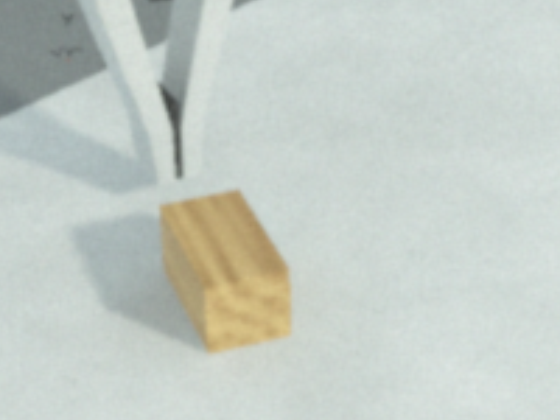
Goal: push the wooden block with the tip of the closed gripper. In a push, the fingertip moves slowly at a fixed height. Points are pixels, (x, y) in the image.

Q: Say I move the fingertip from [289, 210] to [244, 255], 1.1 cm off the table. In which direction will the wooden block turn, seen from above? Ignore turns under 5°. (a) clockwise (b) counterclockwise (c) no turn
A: b
